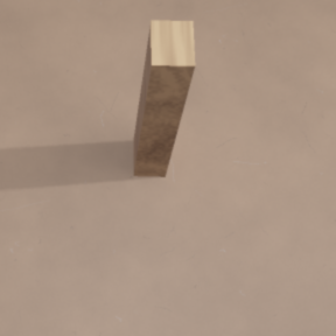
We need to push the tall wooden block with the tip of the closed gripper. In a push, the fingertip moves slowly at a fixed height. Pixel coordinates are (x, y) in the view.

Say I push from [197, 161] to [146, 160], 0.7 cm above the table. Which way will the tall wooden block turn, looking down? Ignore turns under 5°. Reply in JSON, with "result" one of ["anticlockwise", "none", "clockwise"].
{"result": "clockwise"}
